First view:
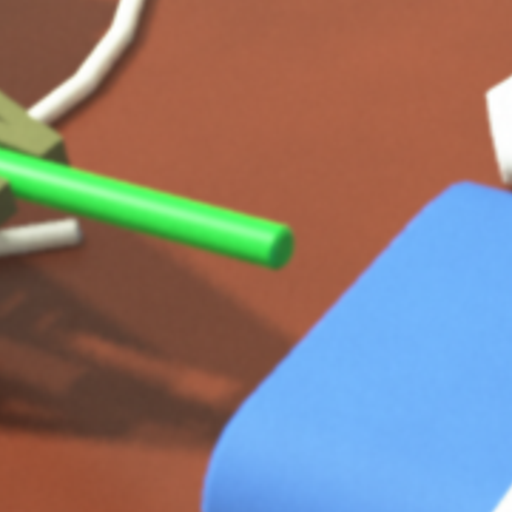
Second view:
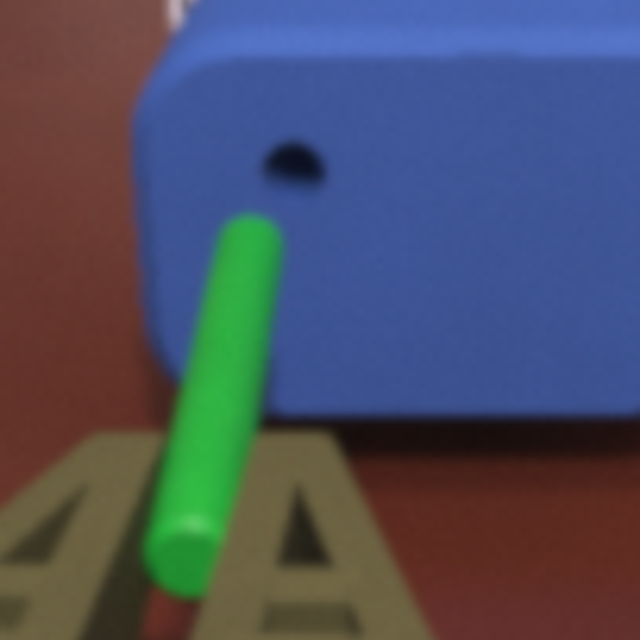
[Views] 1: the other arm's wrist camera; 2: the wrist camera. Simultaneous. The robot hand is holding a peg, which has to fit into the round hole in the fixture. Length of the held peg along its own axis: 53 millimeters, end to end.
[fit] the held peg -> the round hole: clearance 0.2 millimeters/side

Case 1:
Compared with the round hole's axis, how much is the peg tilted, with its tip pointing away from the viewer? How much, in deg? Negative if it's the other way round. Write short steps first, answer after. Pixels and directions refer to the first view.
Tip at (285, 249)
30 mm back along its center line: (90, 196)
If it were straight, that would be at (98, 195)
The difference has a component of 7.9 px toward the viewer
At about 4.87 px/mm, that's 7.9 / 4.87 = 1.6 mm
Its tail end leans asin(1.6 / 30) = 3° that way, so its tip points away from the viewer
Final answer: 3
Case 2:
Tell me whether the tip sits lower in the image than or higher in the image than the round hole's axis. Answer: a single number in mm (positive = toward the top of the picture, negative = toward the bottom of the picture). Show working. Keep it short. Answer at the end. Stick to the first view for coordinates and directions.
Tip at (285, 249), round hole at (416, 303)
Gap along the axis ≈ 20.0 mm
Pushed straight in, it lands at (422, 289)
Its miss has a component of 14.7 px toward the top of the picture
Scale that way ≈ 8.51 px/mm
Offset = 14.7 / 8.51 = 1.7 mm
Final answer: 1.7
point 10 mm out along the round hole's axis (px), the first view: (346, 282)
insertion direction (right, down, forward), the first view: [0.88, 0.19, -0.43]
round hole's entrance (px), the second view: (293, 172)
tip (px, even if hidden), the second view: (251, 245)
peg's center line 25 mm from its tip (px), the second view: (226, 368)
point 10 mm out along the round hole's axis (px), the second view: (282, 211)
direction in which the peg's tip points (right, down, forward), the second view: [-0.06, -0.39, 0.92]
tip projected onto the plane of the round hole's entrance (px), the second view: (276, 163)
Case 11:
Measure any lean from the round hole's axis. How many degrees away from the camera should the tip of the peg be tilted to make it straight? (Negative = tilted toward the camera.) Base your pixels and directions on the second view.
-2°
